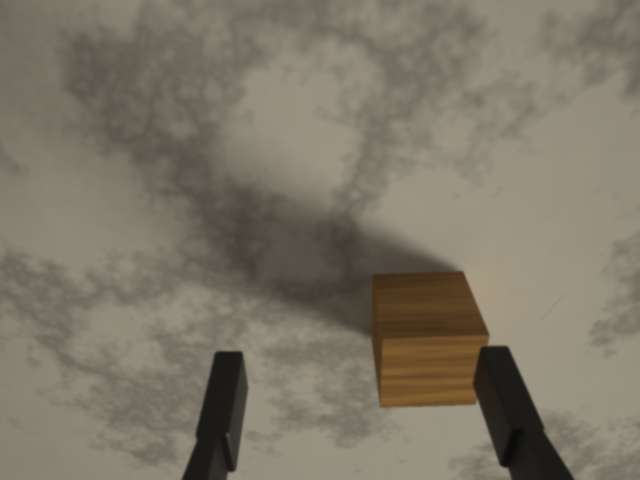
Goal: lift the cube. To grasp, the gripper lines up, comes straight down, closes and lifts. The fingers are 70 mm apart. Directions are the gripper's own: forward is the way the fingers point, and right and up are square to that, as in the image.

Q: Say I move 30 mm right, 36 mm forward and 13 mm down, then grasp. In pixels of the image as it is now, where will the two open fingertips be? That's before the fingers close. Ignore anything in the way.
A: (340, 321) and (524, 317)

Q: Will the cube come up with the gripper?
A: Yes
